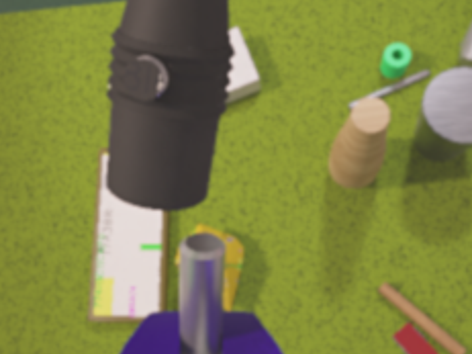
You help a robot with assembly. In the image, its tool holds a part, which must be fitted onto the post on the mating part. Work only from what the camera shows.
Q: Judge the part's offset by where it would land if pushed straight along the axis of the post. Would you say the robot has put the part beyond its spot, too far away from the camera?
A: Yes

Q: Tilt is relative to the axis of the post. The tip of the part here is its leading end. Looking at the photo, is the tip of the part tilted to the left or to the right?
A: To the left.

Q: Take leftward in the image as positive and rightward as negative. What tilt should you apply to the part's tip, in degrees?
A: -7.3°

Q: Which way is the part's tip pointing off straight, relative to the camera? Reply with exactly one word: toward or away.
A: toward

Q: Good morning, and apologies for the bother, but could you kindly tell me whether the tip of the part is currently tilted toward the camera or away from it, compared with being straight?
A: Toward

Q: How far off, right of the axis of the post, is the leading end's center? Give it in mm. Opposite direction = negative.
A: -8.6

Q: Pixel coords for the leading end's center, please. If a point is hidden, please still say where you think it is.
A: (156, 188)

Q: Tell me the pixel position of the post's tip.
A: (203, 242)

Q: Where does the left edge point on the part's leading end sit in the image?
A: (105, 182)

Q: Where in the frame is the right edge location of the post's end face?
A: (221, 242)

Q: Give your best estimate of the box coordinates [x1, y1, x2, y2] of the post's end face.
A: [185, 232, 221, 252]

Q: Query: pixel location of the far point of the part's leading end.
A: (158, 168)

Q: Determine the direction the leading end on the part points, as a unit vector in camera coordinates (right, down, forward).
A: [-0.14, 0.91, 0.40]

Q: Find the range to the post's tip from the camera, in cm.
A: 10.1 cm

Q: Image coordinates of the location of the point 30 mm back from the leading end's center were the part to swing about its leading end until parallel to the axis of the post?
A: (152, 28)

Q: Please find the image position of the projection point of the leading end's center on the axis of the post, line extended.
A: (203, 214)

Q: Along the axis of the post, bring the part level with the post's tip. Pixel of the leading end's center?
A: (157, 214)

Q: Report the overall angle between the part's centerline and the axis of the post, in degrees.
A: 8.4 degrees

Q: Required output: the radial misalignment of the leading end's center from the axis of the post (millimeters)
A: 12.9 mm
